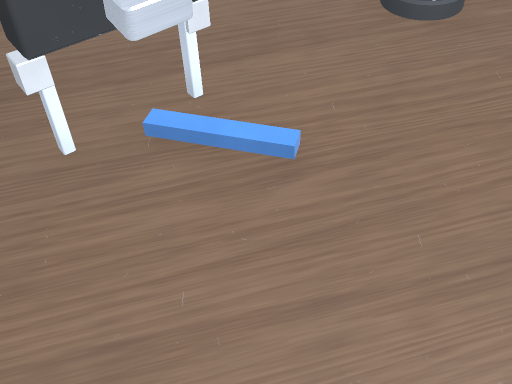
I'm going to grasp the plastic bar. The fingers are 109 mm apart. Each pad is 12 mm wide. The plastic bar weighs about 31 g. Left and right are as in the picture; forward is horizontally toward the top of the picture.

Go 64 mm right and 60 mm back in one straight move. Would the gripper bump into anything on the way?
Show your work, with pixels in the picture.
Path of the gripper's tip: (135, 121) to (207, 167)
Height above the table: 9 mm to 9 mm
After 58 mm, a finger hits the plastic bar at (242, 124).
Answer: Yes.
